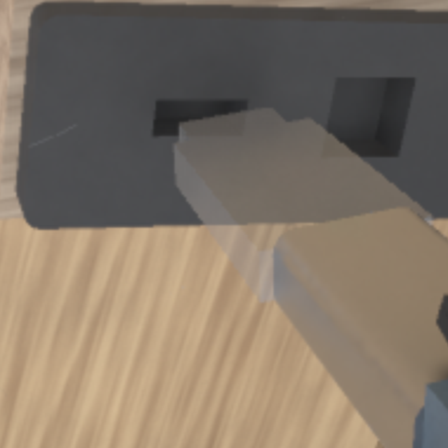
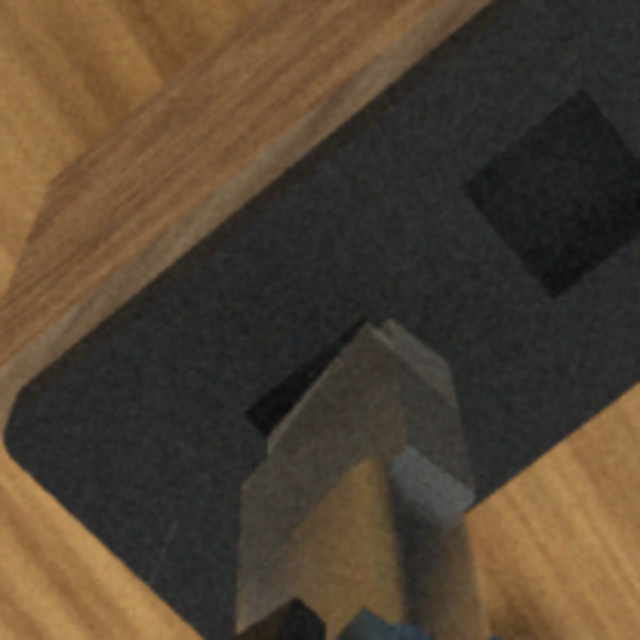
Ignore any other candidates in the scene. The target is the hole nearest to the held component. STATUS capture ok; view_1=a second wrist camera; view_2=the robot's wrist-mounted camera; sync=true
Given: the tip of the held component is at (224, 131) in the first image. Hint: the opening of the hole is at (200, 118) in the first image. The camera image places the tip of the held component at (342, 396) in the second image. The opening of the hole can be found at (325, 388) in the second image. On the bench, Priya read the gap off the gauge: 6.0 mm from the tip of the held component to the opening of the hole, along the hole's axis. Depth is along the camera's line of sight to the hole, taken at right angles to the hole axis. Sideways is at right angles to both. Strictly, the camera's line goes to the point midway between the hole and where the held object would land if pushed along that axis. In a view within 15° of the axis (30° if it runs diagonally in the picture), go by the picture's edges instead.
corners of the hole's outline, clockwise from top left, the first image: (156, 99), (248, 99), (242, 136), (151, 136)
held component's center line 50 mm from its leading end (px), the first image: (382, 296)
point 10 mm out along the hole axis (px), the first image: (221, 140)
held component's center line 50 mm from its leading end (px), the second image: (357, 610)
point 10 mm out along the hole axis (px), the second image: (327, 422)
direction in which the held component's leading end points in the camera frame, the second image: [-0.14, -0.46, 0.88]
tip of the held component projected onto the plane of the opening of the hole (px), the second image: (340, 376)
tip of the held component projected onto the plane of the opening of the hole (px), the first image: (211, 118)

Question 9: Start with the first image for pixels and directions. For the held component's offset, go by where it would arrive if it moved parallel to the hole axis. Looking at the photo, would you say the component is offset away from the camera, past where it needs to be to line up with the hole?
Yes

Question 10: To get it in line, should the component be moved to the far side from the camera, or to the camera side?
To the camera side, 2 mm.

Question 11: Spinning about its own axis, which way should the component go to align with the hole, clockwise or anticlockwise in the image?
It should go clockwise.

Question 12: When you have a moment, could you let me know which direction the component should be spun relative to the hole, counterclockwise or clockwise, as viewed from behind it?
Clockwise

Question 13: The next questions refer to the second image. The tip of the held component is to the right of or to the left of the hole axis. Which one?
right
